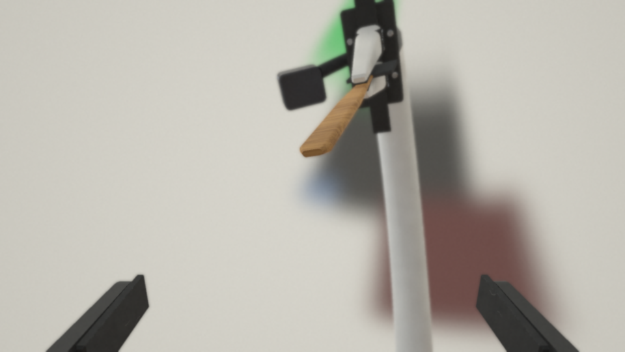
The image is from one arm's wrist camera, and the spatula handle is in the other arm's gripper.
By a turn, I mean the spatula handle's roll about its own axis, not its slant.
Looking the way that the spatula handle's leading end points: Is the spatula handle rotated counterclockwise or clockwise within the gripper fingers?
Clockwise
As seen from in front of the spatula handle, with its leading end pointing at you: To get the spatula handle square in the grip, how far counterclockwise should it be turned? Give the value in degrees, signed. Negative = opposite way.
-4
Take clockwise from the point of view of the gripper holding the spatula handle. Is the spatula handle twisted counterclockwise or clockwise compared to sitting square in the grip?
Clockwise
